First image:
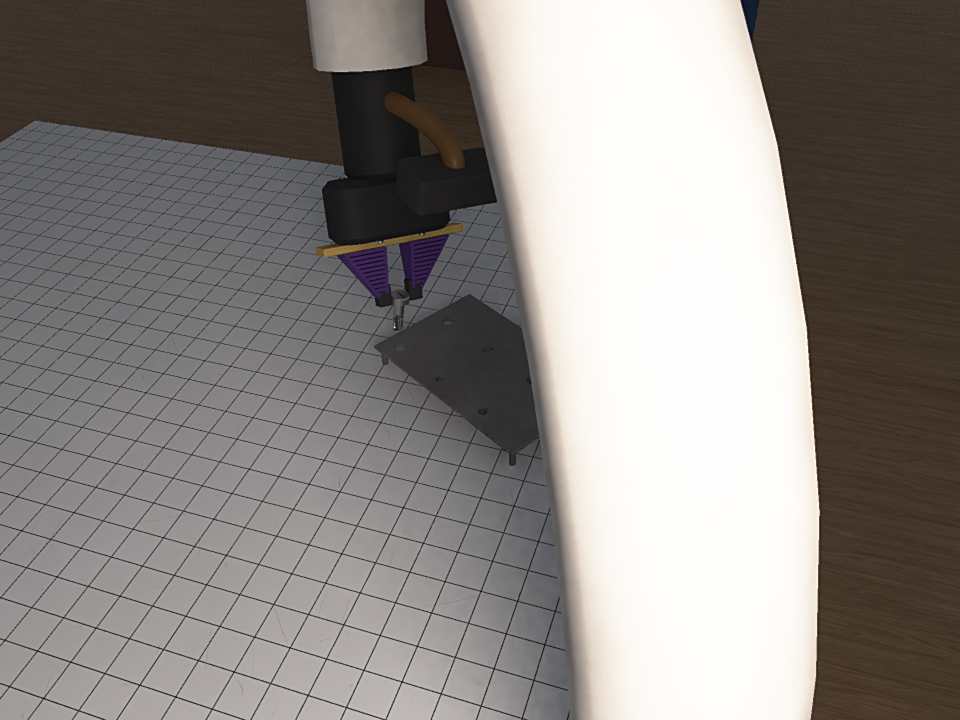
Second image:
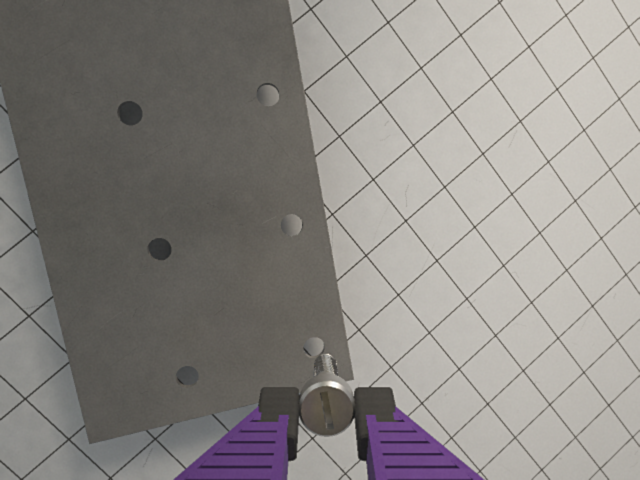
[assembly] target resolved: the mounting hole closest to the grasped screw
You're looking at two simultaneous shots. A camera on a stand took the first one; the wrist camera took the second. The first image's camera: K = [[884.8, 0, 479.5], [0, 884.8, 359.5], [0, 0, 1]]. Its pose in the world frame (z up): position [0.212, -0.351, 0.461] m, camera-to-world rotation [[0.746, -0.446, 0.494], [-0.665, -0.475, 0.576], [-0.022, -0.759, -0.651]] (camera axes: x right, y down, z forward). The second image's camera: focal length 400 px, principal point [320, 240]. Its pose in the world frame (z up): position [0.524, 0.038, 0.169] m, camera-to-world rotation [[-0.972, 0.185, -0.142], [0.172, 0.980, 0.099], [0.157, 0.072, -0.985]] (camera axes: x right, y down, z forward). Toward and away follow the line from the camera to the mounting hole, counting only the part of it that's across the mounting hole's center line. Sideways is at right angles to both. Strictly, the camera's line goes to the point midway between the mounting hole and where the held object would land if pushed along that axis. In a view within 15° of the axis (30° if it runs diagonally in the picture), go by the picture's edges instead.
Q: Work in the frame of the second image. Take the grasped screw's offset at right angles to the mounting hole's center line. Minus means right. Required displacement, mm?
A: 1 mm
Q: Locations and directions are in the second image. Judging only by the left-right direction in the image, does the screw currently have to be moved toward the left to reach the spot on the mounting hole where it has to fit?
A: Yes
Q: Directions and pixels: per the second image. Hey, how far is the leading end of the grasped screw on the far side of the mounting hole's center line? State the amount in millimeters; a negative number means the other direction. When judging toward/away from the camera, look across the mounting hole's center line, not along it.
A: 0
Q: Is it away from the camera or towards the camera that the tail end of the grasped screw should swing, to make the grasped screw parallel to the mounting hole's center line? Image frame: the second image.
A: Away
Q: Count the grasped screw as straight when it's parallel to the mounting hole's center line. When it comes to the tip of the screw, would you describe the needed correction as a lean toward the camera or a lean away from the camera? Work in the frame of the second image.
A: Toward
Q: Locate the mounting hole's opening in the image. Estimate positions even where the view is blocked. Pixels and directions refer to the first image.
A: [400, 347]
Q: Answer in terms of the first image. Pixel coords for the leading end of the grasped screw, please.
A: [397, 329]
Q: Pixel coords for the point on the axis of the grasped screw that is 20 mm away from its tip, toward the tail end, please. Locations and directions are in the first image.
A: [399, 307]
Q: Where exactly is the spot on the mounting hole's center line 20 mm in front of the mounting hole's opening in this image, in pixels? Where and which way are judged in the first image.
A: [398, 327]
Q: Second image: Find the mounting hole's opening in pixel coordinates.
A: [314, 347]
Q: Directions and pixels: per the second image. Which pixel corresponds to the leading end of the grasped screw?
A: [325, 364]
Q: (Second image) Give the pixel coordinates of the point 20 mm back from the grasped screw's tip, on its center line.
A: [326, 390]
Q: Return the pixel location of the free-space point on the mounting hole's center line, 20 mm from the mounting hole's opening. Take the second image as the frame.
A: [322, 367]
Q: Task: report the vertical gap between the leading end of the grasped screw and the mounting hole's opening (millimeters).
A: 20
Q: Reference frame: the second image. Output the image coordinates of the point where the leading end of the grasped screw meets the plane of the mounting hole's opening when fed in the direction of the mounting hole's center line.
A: [316, 345]
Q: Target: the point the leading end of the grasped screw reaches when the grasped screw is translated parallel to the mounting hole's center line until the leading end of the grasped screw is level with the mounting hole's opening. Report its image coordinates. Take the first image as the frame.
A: [399, 349]
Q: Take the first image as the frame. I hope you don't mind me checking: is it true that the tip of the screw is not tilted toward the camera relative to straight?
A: No
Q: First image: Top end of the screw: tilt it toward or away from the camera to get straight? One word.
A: toward
